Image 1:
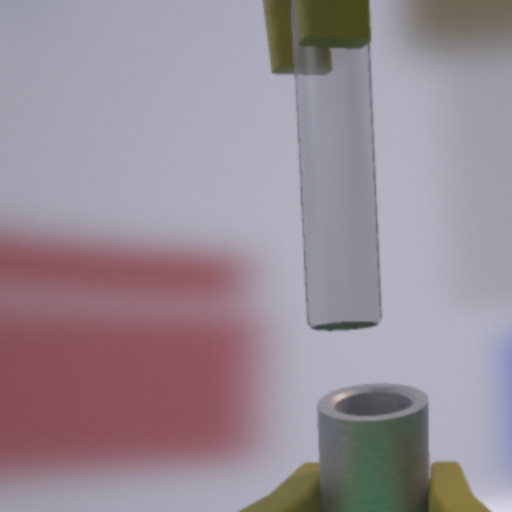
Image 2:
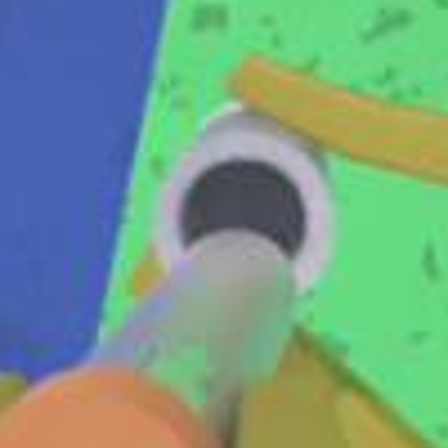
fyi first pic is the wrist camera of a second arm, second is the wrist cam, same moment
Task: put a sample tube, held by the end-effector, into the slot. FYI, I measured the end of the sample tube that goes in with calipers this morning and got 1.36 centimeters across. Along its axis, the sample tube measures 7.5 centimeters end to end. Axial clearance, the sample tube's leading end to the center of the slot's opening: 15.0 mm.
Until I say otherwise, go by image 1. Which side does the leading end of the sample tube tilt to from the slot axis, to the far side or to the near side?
near side
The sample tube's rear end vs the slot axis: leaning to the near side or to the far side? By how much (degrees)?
far side, 4 degrees
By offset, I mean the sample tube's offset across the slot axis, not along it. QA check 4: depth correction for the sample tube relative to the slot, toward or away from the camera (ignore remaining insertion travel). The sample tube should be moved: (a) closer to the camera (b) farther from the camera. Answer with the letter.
b
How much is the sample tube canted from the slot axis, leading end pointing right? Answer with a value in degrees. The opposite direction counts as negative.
1
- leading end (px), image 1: (345, 325)
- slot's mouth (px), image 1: (373, 400)
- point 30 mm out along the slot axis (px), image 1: (369, 242)
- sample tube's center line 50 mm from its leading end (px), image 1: (332, 48)
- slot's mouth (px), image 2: (242, 224)
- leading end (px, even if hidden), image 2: (235, 294)
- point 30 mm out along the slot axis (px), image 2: (229, 272)
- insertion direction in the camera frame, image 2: [0.00, 0.07, 1.00]
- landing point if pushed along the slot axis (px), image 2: (241, 268)
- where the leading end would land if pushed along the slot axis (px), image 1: (347, 404)
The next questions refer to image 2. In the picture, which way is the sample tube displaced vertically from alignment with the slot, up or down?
Down
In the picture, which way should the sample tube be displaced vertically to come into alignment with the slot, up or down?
Up
